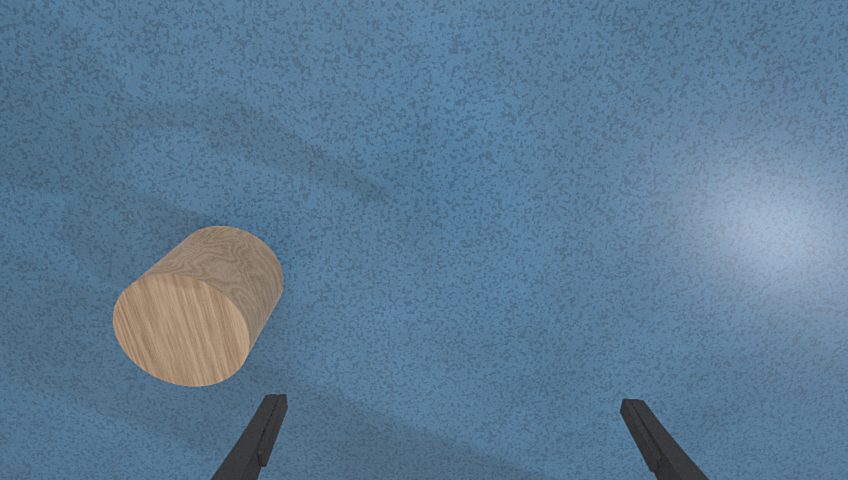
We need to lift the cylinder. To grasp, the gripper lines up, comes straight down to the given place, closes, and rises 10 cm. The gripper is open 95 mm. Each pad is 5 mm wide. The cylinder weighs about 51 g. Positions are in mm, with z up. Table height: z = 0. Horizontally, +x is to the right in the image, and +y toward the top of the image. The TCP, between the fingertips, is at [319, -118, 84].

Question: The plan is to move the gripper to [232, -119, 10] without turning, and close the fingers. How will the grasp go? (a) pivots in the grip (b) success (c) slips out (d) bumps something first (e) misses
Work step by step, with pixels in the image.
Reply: Open fingertips: [132, 278] and [352, 282]
Their height above the table: 10 mm
Way in: clear.
The fingers overlap it by 35 mm from their tips.
Width at the pads: 48 mm
Once gripped, the pads press on it head-on.
Weight: about 51 g
Center of mass: [208, 301], 3 mm horizontally from the middle of where it's gripped
The pads can hold that.
Answer: b
